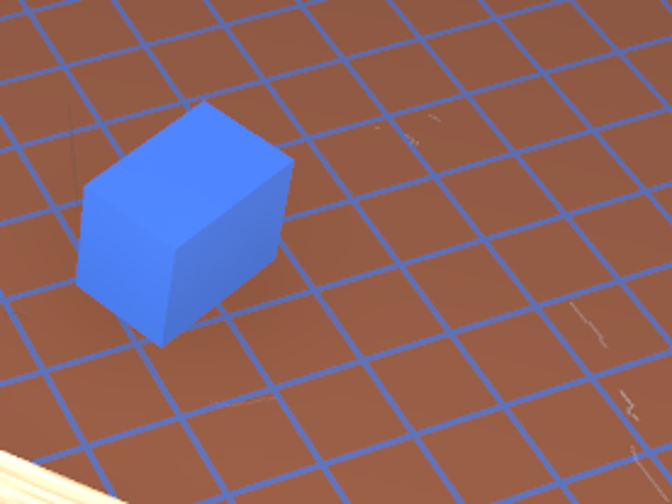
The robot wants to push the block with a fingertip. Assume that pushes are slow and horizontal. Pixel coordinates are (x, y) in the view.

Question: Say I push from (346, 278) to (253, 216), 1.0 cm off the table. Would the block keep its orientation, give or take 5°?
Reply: No
